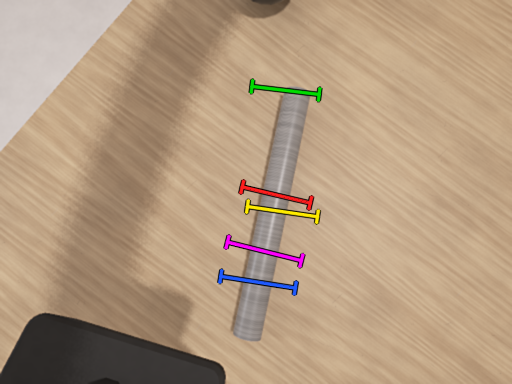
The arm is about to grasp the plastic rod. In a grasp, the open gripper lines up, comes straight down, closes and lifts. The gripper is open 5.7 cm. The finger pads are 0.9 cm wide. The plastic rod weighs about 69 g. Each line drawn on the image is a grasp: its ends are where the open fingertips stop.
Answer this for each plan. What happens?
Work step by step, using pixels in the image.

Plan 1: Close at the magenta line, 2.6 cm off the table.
Open fingertips: [227, 242] and [301, 260]
Way in: clear.
Between the pads: nothing. They close 0.4 cm short of it.
Answer: The fingers miss it, and close on air.
